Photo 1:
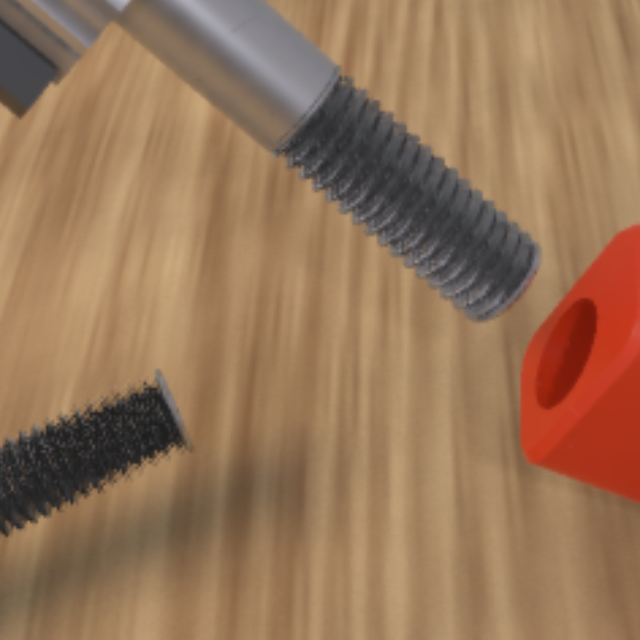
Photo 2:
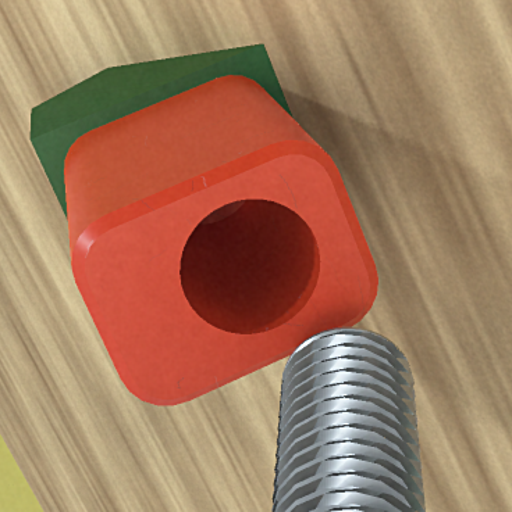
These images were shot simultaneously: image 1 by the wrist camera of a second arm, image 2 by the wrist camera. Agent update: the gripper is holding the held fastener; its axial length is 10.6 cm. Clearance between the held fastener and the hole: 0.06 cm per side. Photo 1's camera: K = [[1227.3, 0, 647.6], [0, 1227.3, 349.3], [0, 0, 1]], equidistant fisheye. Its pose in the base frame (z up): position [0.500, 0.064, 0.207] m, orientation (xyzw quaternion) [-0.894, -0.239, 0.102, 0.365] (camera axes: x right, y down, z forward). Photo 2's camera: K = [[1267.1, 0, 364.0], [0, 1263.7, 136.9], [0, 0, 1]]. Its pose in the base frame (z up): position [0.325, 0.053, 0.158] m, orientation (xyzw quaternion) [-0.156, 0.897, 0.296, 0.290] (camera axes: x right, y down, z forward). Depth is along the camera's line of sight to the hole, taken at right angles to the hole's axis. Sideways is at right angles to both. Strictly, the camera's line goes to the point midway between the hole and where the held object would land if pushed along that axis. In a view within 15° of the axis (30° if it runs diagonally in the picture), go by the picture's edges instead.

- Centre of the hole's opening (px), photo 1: (565, 353)
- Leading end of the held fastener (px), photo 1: (506, 283)
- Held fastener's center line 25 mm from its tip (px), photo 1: (410, 201)
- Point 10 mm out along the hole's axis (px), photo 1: (516, 332)
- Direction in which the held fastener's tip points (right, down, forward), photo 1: [0.65, 0.57, 0.50]
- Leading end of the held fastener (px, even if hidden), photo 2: (347, 380)
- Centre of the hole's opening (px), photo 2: (250, 267)
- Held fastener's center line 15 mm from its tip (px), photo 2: (348, 442)
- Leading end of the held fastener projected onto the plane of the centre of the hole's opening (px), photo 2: (334, 358)
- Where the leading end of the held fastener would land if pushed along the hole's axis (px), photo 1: (547, 301)
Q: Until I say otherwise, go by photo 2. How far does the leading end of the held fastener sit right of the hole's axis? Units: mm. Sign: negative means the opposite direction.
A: 4.2
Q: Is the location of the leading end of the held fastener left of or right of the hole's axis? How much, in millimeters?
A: 4.2 mm right
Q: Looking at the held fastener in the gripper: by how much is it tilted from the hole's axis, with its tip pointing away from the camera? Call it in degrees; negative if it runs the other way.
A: -4
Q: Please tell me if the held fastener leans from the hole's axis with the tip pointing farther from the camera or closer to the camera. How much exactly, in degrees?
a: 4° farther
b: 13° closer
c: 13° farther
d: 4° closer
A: d
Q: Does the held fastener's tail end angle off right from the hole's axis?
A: No
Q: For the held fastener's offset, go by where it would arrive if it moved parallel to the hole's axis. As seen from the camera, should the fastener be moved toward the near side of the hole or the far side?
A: near
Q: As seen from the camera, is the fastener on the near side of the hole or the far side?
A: far
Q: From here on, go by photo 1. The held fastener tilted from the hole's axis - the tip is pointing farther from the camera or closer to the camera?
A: Farther
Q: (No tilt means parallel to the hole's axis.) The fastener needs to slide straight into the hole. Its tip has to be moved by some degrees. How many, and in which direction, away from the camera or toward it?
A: 6 degrees, toward the camera.
